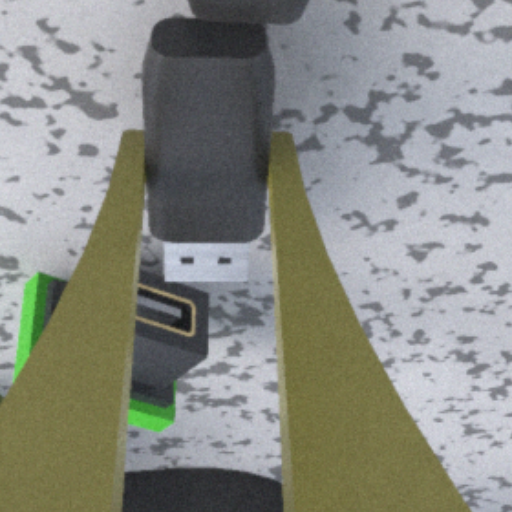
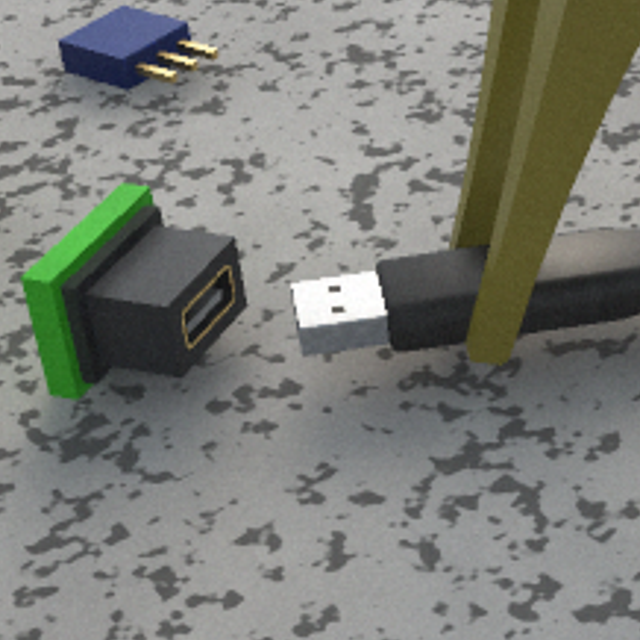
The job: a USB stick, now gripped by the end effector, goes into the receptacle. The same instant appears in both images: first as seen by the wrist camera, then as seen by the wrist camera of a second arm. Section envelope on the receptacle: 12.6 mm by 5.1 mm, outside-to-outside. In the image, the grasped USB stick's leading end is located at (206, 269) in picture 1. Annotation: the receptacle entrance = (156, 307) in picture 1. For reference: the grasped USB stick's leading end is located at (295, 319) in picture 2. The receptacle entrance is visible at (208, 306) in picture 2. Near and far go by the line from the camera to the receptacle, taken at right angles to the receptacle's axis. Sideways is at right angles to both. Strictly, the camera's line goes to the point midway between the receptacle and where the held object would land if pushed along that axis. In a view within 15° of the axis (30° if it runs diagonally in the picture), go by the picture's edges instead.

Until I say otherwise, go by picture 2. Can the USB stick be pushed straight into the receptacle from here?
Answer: Not yet. Swing the USB stick's back end 17.1° down in the image and 28.7° towards the camera, pivoting on its tip. Then push it straight in.
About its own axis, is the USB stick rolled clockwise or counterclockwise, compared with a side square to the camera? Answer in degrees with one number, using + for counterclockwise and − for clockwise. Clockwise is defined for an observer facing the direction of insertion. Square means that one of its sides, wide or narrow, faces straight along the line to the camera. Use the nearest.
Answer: +31.7
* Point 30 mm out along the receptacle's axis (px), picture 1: (271, 217)
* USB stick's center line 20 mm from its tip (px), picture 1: (207, 187)
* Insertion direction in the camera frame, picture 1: [-0.58, 0.50, 0.64]
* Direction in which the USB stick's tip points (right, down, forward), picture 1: [-0.05, 0.63, 0.78]
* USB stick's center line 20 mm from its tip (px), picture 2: (443, 298)
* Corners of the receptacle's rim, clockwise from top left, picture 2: (227, 267), (233, 298), (189, 346), (182, 314)
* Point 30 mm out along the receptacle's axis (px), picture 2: (406, 336)
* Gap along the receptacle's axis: 14 mm
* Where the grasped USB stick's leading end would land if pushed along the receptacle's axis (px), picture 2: (208, 306)
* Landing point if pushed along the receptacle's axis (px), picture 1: (157, 307)
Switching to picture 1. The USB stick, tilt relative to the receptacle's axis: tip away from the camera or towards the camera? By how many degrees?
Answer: 22.0° away
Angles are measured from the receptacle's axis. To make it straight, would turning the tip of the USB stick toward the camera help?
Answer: Yes
